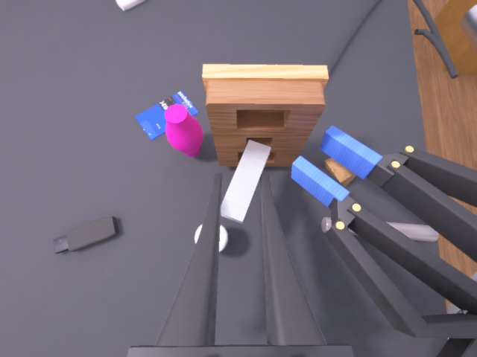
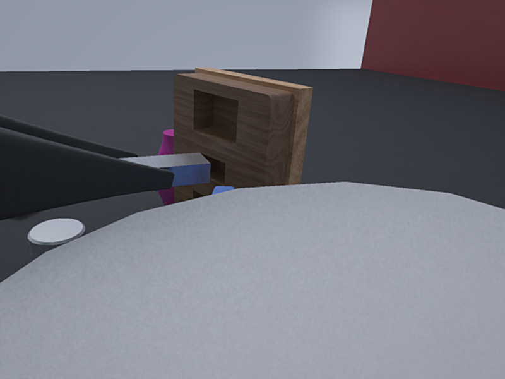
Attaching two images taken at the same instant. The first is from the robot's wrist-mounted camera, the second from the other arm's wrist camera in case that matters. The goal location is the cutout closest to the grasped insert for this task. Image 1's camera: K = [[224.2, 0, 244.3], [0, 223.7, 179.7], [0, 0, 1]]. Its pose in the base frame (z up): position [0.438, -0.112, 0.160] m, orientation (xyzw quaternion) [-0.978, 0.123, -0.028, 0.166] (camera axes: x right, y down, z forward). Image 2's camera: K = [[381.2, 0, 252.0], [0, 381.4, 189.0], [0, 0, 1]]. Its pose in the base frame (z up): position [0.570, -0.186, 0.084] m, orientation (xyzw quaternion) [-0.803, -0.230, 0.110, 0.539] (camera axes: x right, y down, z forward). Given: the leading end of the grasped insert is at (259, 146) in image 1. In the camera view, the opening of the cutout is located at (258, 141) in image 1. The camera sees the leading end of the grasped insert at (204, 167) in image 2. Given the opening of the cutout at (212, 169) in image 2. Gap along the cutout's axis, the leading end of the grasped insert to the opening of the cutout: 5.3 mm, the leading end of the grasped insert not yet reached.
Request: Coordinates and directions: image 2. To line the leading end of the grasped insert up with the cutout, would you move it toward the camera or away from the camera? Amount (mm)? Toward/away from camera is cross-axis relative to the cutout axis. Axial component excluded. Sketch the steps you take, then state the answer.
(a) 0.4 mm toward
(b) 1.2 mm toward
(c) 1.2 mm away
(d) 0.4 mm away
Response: Image 2: leading end at (204, 167), cutout at (212, 169)
Image 1: leading end at (259, 146), cutout at (258, 141)
Let g be the gap along the axis, d the offset away from image 2's camera, and s the offset downward in image 2
s ≈ -2.0 mm
In image 2 it looks 3.4 mm out along the axis: 0.78 g + 0.62 d = 3.4
In image 1 it looks 0.4 mm across the axis (right is positive): -0.93 d + 0.36 s = 0.4
Solving: g = 5.3 mm, d = -1.2 mm
=> c

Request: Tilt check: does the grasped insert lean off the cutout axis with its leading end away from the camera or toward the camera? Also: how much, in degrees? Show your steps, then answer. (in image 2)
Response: If it were straight, the grasped insert would be seen about 53° from end-on
It's seen about 72° from end-on
Its rear end leans 72 - 53 = 19° away from the camera, so its leading end points toward the camera
=> 19° toward

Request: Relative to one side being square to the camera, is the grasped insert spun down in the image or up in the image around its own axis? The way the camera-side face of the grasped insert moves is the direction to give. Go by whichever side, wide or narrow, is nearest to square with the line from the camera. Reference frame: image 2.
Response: Down

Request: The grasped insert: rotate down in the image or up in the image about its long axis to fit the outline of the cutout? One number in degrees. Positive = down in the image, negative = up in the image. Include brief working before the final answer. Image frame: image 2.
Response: Across its leading end, its midline runs from (204, 176) to (204, 157)
Matched to the cutout, that would run from (204, 176) to (204, 157)
So it's rolled about 0°
=> 0

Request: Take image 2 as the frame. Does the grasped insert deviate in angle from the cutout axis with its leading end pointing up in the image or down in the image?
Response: Down

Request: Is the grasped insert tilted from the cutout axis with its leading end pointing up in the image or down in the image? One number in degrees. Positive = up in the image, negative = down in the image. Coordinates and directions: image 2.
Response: -9

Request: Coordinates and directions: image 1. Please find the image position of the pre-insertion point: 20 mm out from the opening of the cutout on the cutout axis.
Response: (259, 167)

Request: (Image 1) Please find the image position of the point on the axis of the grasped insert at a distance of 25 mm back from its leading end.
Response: (246, 178)

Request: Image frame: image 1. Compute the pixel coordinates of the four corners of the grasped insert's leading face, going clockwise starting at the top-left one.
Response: (249, 139), (271, 147), (269, 153), (248, 146)

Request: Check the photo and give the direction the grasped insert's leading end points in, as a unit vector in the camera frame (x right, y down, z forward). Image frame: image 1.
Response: [0.36, -0.88, 0.32]

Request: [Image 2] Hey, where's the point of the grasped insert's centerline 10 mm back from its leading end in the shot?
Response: (184, 169)

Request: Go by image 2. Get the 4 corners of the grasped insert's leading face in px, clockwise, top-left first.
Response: (199, 152), (210, 163), (209, 182), (199, 170)

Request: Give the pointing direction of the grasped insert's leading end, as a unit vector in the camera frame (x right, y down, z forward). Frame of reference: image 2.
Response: [0.90, -0.11, 0.42]

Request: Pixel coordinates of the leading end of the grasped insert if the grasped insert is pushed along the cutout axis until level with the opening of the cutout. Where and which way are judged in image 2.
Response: (212, 165)

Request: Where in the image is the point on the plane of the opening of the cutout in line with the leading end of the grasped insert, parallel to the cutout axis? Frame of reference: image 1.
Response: (259, 140)
